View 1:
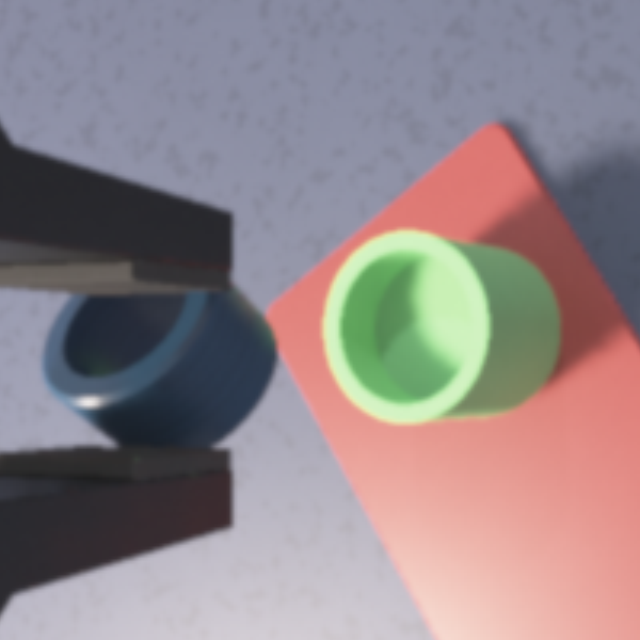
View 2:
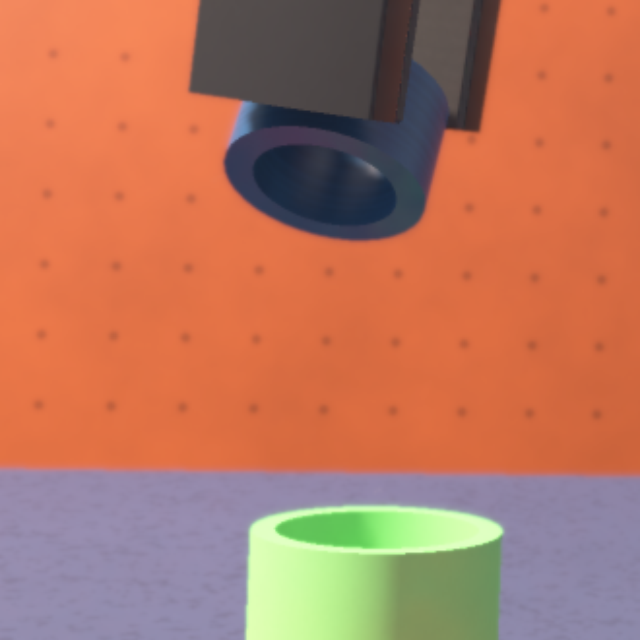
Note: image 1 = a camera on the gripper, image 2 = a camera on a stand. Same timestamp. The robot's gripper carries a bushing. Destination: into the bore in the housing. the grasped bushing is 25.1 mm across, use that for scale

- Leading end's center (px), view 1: [195, 381]
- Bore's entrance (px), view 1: [404, 327]
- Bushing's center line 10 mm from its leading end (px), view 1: [148, 339]
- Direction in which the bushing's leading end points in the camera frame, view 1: [0.34, 0.55, 0.77]
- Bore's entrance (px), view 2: [377, 528]
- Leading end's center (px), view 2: [324, 186]
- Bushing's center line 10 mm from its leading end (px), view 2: [343, 120]
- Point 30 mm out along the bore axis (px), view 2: [386, 289]
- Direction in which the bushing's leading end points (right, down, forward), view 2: [-0.14, 0.82, -0.55]
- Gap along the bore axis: 42.7 mm
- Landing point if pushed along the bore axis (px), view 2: [311, 537]
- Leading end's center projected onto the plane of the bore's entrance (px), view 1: [376, 379]
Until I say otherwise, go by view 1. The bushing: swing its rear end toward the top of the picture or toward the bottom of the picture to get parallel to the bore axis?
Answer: Down
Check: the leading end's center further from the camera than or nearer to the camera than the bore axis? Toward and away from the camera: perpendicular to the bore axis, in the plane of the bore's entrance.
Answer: Further
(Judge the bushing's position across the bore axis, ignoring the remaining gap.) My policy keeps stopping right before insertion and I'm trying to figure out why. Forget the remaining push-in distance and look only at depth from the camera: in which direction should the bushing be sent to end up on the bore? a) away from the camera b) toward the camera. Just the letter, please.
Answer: b
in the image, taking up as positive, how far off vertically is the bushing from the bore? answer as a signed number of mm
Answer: -8.7 mm
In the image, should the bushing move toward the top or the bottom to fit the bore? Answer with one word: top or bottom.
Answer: top
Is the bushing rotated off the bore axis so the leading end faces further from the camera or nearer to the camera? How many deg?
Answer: 2° nearer
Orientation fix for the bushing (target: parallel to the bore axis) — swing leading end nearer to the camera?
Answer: No
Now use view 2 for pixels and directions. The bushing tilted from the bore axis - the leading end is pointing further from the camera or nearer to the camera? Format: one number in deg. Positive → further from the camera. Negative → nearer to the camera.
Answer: -32
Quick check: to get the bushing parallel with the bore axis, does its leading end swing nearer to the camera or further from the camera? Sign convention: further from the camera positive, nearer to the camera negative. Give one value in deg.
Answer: 32
